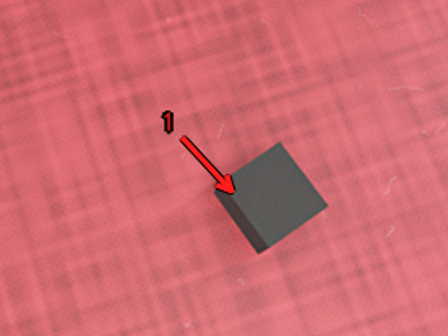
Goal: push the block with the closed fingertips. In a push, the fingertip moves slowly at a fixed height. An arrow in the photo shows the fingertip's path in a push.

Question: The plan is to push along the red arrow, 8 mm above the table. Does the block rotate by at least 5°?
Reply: Yes
